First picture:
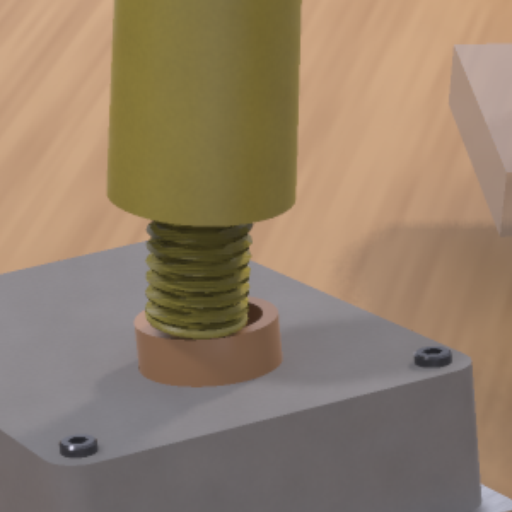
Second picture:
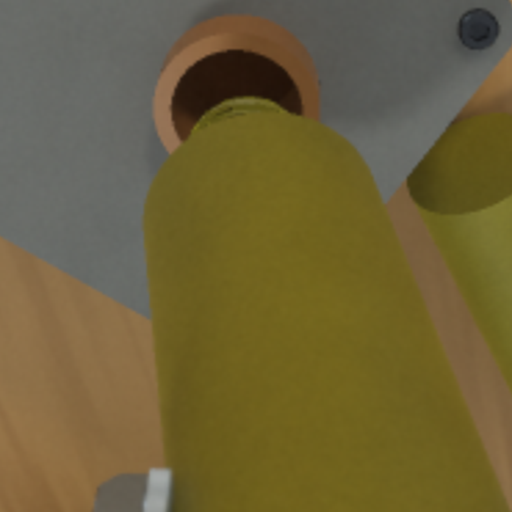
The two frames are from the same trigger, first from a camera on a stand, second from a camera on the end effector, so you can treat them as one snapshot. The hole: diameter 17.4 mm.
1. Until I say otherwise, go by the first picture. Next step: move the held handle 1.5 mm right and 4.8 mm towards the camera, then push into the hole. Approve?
Not yet. That move goes the wrong way. Swing the held handle's back end 7° left and 4° away from the camera, pivoting on its tip. Shift the held handle 1.5 mm right and 4.8 mm away from the camera. Then push it straight in.
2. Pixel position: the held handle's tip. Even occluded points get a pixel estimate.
(196, 320)
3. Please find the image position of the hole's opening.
(205, 316)
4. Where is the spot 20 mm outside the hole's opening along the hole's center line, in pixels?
(193, 192)
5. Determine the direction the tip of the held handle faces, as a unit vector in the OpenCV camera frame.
[0.03, 0.95, 0.31]
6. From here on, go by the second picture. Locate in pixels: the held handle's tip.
(245, 149)
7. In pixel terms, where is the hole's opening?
(236, 111)
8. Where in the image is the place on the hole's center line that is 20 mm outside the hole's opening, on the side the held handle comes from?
(229, 177)
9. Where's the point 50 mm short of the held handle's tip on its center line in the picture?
(298, 364)
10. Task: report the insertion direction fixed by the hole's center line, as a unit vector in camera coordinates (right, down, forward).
[-0.01, -0.40, 0.92]
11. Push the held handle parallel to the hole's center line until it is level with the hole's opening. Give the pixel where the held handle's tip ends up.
(245, 145)
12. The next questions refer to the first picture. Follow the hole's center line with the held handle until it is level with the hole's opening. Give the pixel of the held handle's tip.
(196, 327)
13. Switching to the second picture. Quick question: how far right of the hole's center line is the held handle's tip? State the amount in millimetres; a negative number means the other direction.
1.6
